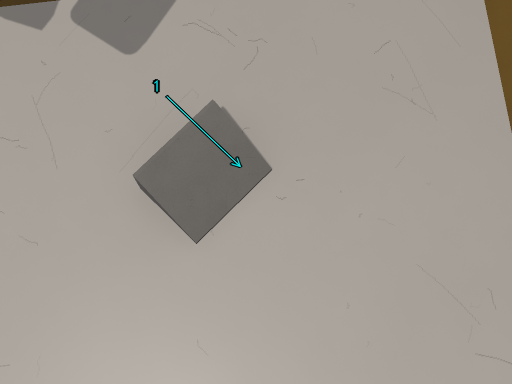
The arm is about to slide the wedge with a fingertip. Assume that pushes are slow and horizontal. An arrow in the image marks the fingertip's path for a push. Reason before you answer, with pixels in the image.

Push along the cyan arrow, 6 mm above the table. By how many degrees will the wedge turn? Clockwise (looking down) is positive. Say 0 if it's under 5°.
Center of mass: (197, 167)
Path: (166, 96) to (240, 166)
Looking along the push, its line passes 17 mm left of the center of mass.
Pushing on the left turns it clockwise.
Answer: 56
